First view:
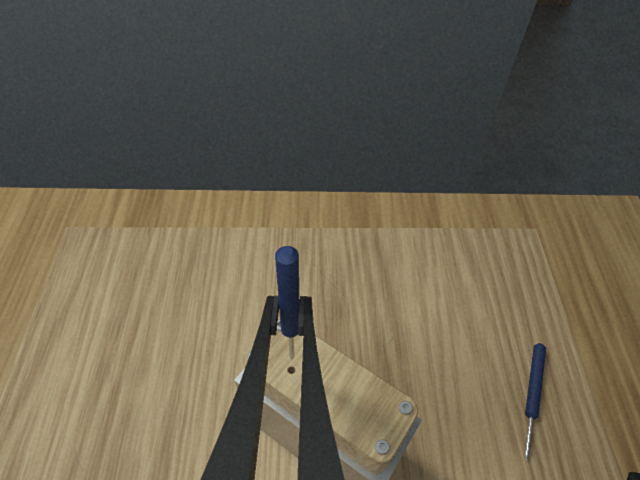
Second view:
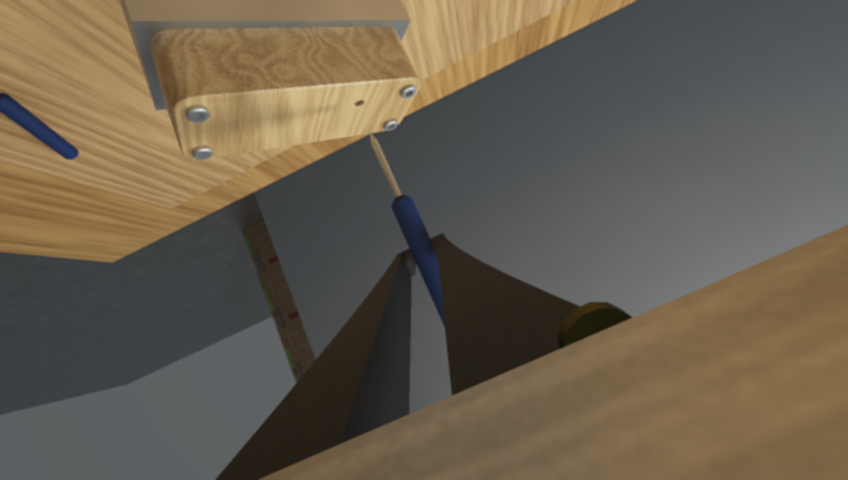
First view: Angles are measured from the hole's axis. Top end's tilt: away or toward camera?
away
